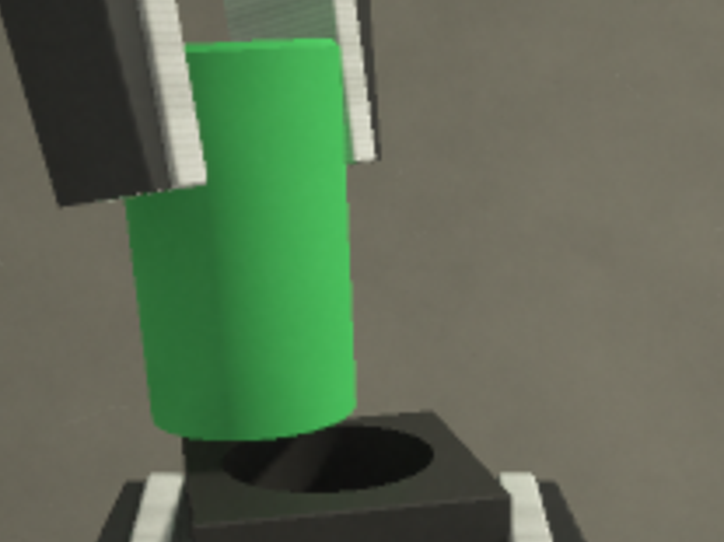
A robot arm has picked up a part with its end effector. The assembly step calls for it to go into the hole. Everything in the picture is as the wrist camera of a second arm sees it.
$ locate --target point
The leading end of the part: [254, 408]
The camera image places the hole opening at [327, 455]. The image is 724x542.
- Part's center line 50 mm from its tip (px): [229, 108]
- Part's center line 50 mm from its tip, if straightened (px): [232, 108]
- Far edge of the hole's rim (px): [323, 425]
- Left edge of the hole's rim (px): [221, 461]
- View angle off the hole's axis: 72 deg
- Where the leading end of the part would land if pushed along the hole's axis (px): [256, 440]

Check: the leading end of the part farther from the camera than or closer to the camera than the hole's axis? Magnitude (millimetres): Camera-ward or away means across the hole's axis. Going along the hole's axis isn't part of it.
Farther, 11 mm

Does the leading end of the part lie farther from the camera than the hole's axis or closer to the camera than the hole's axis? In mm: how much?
Farther, 11 mm
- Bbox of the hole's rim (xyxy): [221, 425, 433, 492]

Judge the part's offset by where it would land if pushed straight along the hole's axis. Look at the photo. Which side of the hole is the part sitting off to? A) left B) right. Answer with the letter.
A

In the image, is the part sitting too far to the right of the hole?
No
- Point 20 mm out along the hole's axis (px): [322, 341]
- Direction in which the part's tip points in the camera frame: [0.05, 0.91, 0.41]
